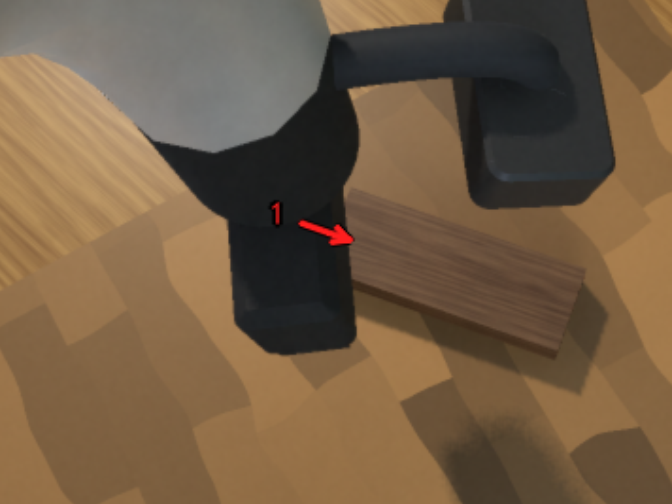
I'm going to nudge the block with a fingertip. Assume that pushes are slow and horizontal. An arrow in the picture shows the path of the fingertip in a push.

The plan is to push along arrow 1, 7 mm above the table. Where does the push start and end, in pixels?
From (301, 223) to (349, 239)

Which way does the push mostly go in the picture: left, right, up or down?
right

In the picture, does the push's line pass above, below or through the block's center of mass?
Through it

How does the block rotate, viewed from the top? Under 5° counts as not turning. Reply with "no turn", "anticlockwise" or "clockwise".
no turn
